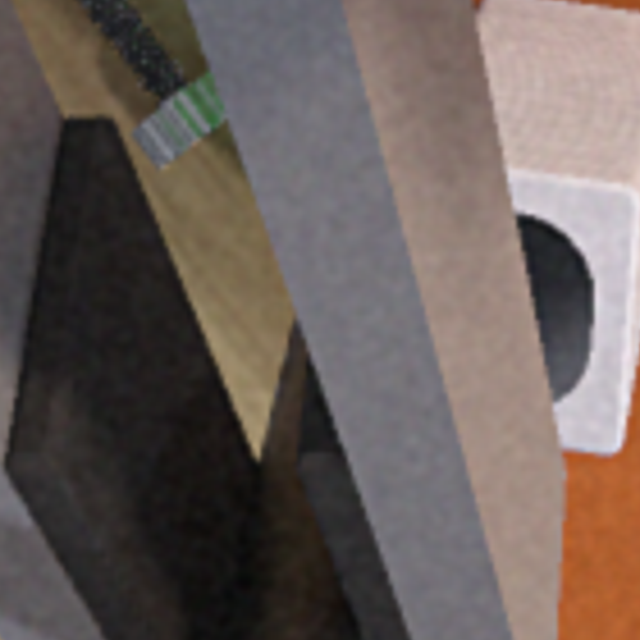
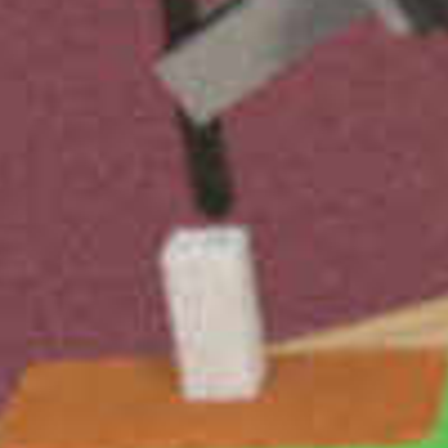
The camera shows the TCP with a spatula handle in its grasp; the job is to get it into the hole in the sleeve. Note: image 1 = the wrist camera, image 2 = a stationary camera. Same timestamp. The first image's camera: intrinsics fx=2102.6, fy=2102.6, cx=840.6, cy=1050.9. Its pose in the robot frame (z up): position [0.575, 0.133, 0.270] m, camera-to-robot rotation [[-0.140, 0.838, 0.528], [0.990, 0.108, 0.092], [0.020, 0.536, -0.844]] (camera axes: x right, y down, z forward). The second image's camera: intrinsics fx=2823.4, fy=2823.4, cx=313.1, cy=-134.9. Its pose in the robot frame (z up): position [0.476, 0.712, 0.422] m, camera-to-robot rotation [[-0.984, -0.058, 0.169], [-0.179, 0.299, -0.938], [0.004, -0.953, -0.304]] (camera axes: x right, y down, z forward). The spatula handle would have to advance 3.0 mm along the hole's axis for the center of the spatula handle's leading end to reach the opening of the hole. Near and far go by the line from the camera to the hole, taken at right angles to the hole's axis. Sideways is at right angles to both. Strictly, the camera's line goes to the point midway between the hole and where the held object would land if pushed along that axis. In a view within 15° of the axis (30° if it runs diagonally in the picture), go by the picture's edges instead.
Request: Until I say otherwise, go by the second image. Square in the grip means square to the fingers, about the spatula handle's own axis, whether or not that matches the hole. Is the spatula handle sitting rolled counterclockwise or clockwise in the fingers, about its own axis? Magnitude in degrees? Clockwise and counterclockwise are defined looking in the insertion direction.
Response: clockwise, 8 degrees
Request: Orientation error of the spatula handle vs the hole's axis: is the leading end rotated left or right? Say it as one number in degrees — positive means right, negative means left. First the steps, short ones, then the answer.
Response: Leading end at [217, 215]
50 mm back along its center line: [182, 26]
If it were straight, that would be at [186, 18]
The difference has a component of 5.6 px left
At about 4.32 px/mm, that's 5.6 / 4.32 = 1.3 mm
Its rear end leans asin(1.3 / 50) = 1° that way, so its leading end points right
=> 1
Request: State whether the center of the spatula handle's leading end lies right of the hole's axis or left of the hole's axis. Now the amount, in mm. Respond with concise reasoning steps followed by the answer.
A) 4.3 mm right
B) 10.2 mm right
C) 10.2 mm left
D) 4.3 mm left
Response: Leading end at [217, 215], hole at [203, 241]
Gap along the axis ≈ 3.0 mm
Pushed straight in, it lands at [219, 227]
Its miss has a component of 18.2 px right
Scale that way ≈ 4.24 px/mm
Offset = 18.2 / 4.24 = 4.3 mm
=> A
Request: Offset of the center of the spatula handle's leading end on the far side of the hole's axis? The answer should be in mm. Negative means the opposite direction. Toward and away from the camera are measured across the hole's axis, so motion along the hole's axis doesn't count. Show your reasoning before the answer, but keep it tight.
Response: The second image: leading end at [217, 215], hole at [203, 241]
The first image: leading end at [378, 278], hole at [515, 314]
Let g be the gap along the axis, d the offset away from the second image's camera, and s the offset to the right in the second image
s ≈ 4.3 mm
In the second image it looks 5.5 mm out along the axis: 0.92 g + 0.4 d = 5.5
In the first image it looks -8.2 mm across the axis (right is positive): -0.87 d - 0.5 s = -8.2
Solving: g = 3.0 mm, d = 7.0 mm
=> 7.0
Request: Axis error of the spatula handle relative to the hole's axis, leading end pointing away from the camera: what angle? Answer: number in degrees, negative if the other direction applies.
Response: 5
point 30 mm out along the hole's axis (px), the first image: [446, 538]
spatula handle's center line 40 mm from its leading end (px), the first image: [318, 612]
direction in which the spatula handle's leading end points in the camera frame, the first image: [-0.10, -0.65, 0.75]
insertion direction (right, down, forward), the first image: [0.00, -0.65, 0.76]
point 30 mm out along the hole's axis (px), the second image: [184, 123]
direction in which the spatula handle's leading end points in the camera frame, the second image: [0.15, 0.92, 0.37]
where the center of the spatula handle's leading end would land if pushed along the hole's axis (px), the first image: [386, 260]
